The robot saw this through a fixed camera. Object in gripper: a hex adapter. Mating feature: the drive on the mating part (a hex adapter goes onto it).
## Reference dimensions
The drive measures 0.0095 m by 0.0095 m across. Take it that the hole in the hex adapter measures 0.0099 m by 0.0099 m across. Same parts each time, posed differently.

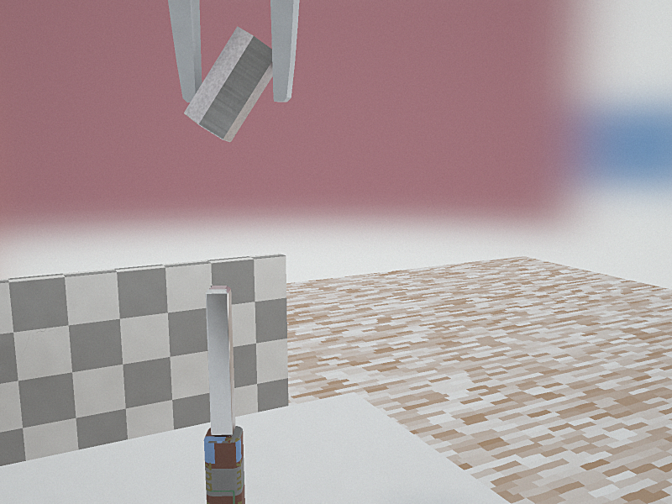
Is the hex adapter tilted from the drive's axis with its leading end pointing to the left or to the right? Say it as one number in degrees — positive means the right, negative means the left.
-33
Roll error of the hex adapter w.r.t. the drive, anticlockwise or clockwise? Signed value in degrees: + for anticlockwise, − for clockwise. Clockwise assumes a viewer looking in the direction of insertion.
+21
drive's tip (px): (218, 287)
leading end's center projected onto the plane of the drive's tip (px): (213, 285)

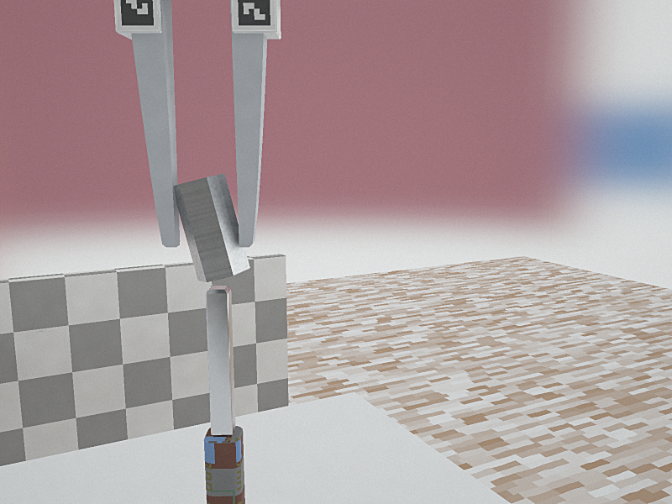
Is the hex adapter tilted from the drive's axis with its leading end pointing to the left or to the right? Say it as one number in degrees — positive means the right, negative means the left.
+13
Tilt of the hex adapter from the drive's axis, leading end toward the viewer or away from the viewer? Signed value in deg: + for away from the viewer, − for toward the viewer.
-4
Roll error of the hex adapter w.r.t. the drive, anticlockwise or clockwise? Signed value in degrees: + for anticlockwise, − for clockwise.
0
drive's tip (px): (218, 287)
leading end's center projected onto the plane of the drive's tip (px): (224, 289)

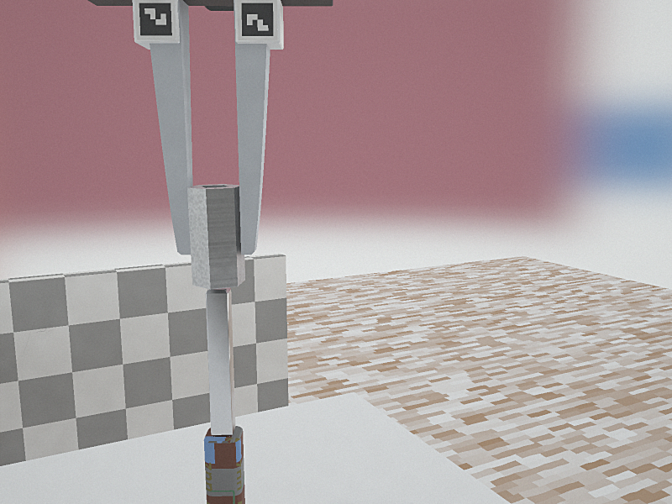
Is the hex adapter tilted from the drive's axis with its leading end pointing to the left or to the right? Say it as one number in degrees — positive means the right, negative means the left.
+1
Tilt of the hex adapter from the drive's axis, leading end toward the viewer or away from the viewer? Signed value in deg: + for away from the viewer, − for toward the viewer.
+1
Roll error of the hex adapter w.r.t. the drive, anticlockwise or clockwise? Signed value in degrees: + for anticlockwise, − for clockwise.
+21
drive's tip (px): (218, 287)
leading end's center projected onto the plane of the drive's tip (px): (219, 288)

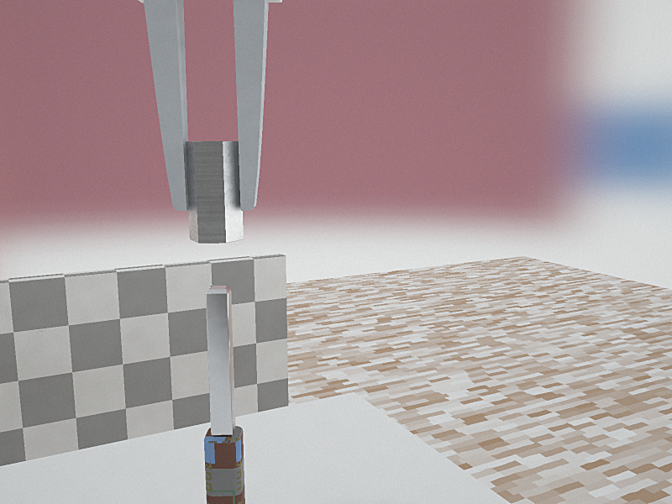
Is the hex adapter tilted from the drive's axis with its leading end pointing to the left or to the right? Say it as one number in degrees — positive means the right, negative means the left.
0
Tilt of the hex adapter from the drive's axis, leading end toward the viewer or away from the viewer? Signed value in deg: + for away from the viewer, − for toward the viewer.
0
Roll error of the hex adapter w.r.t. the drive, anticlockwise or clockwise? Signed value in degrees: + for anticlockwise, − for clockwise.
0
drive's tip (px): (218, 287)
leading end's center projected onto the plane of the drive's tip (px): (218, 287)

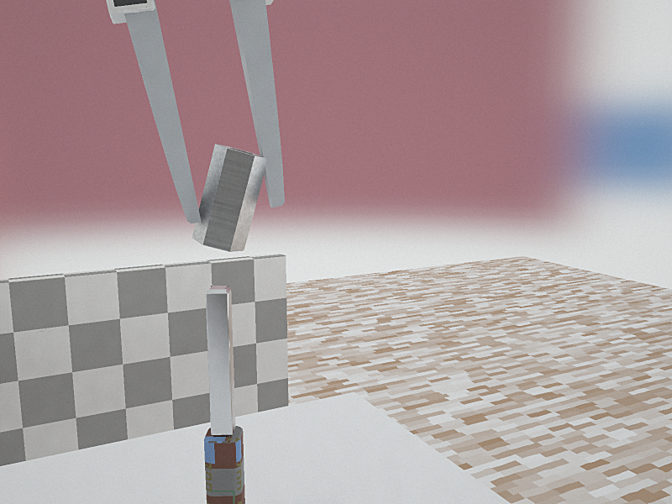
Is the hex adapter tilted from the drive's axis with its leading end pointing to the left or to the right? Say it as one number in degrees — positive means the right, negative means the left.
-16
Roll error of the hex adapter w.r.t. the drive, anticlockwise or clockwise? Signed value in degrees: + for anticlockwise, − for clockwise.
+6
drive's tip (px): (218, 287)
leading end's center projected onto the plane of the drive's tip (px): (219, 285)
